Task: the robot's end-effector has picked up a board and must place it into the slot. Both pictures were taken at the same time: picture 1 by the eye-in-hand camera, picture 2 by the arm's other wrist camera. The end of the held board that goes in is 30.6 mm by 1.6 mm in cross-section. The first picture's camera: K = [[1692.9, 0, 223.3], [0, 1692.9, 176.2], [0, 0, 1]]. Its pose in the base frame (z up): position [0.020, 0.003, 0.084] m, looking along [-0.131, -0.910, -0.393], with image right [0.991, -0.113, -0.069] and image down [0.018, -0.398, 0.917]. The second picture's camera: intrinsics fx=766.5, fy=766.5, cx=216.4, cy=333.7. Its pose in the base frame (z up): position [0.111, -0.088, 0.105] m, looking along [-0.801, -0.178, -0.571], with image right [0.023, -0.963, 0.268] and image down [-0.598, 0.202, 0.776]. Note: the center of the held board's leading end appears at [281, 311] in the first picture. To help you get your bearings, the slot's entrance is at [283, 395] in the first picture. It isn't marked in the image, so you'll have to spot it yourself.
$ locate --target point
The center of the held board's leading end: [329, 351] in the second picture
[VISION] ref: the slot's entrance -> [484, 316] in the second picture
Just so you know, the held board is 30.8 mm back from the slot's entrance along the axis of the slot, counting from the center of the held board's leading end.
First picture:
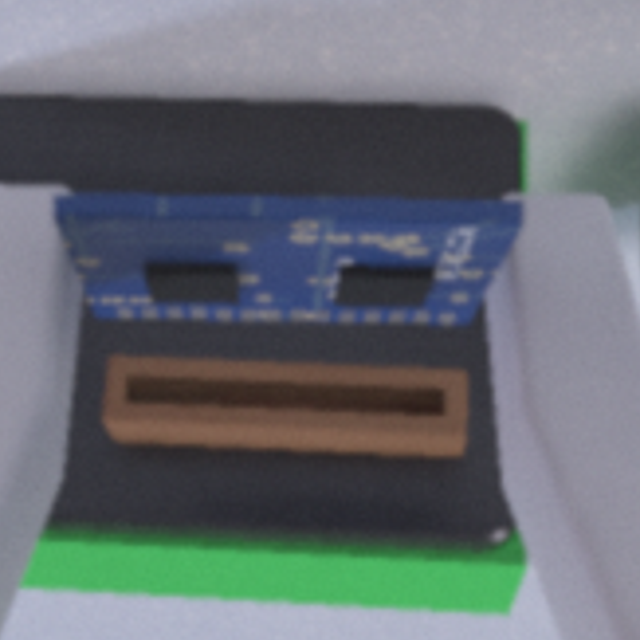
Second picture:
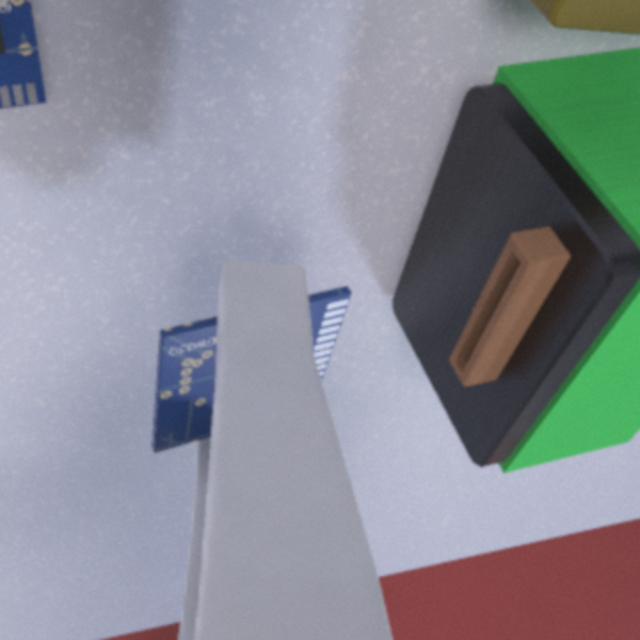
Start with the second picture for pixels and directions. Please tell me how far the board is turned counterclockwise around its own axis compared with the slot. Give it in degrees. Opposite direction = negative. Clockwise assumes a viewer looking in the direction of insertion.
+2

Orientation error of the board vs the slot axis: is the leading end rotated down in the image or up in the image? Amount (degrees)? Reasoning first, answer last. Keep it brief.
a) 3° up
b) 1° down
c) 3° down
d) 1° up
Leading end at [329, 351]
30 mm back along its center line: [161, 396]
If it were straight, that would be at [155, 387]
The difference has a component of 9.6 px down in the image
At about 6.32 px/mm, that's 9.6 / 6.32 = 1.5 mm
Its tail end leans asin(1.5 / 30) = 3° that way, so its leading end points up in the image
=> a

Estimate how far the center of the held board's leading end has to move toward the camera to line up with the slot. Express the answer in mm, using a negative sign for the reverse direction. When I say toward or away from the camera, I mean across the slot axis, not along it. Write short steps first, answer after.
The second picture: leading end at [329, 351], slot at [484, 316]
The first picture: leading end at [281, 311], slot at [283, 395]
Let g be the gap along the axis, d the offset away from the second picture's camera, and s the offset downward in the second picture
s ≈ 0.5 mm
In the second picture it looks 25.4 mm out along the axis: 0.86 g + 0.51 d = 25.4
In the first picture it looks 1.3 mm across the axis (right is positive): -0.68 d - 0.73 s = 1.3
Solving: g = 31.0 mm, d = -2.4 mm
=> -2.4

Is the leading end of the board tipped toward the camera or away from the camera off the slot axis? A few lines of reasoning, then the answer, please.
If it were straight, the board would be seen about 71° from end-on
It's seen about 64° from end-on
Its tail end leans 71 - 64 = 7° toward the camera, so its leading end points away from the camera
=> away
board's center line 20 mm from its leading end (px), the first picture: [285, 250]
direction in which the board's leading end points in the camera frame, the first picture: [0.02, 0.29, 0.96]
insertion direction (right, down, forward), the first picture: [0.09, 0.40, 0.91]
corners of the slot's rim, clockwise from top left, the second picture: [512, 249], [521, 262], [461, 373], [455, 361]
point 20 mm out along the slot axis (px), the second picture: [382, 337]
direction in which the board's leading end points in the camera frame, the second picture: [0.92, -0.22, 0.32]
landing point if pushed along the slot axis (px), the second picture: [492, 318]
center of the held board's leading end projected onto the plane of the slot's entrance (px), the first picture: [300, 412]

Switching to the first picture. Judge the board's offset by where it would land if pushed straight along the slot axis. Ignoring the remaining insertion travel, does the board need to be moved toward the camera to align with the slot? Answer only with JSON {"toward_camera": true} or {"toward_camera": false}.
{"toward_camera": false}

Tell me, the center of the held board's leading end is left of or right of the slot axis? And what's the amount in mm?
right, 1.3 mm
